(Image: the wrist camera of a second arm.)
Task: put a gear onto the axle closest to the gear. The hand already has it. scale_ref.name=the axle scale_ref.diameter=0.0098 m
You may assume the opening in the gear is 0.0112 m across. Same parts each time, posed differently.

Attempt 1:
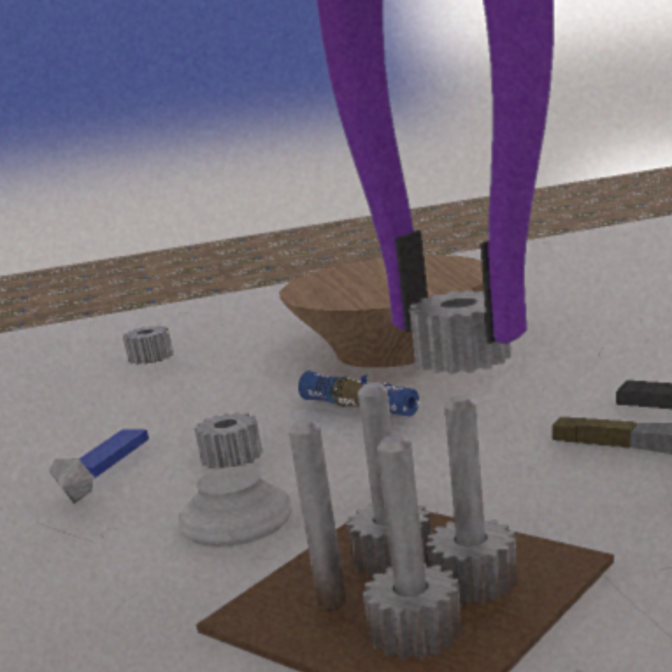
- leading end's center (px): (463, 358)
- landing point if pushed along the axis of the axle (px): (466, 394)
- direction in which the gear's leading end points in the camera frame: [0.11, 0.88, 0.46]

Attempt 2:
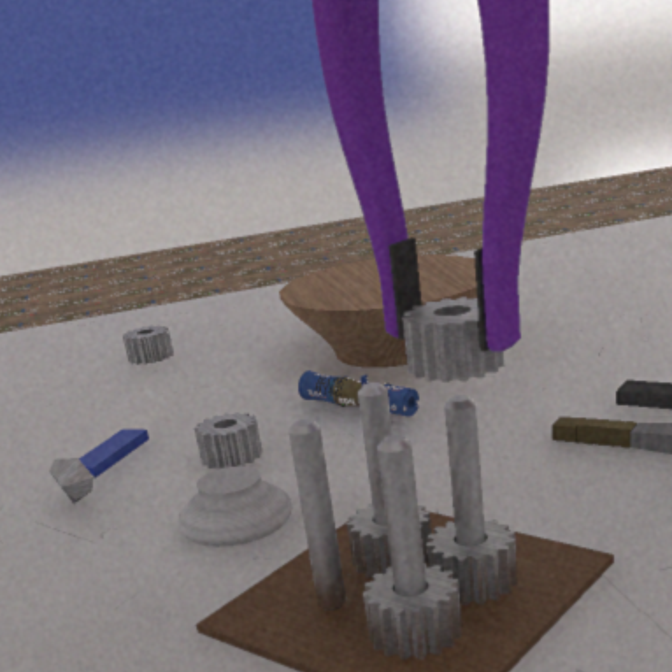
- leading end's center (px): (456, 366)
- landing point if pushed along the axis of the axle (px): (459, 398)
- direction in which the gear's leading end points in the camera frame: [0.11, 0.88, 0.46]

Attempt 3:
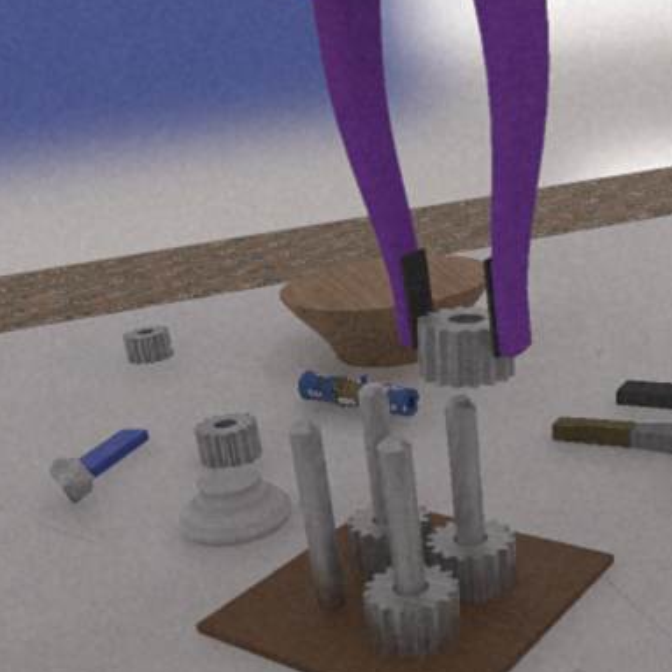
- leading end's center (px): (467, 373)
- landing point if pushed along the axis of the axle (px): (468, 393)
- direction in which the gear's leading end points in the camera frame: [0.05, 0.89, 0.46]

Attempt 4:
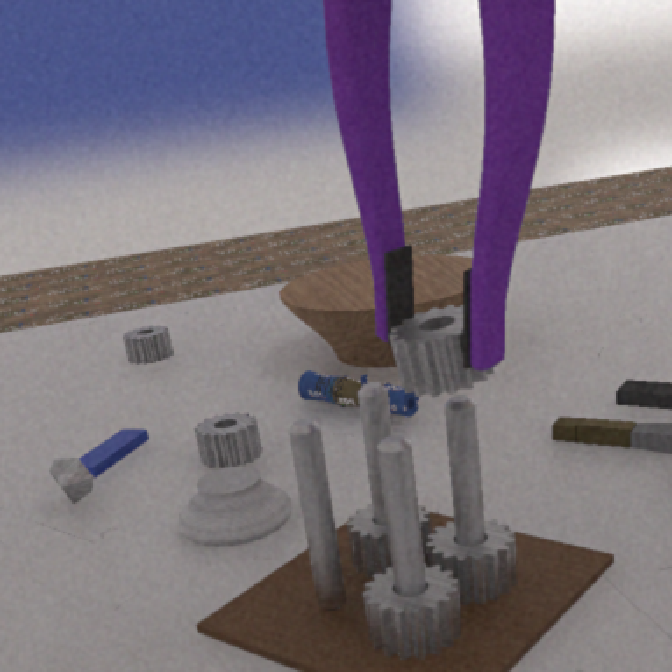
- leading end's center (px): (448, 375)
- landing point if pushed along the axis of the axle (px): (450, 398)
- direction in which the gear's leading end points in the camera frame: [0.23, 0.84, 0.50]
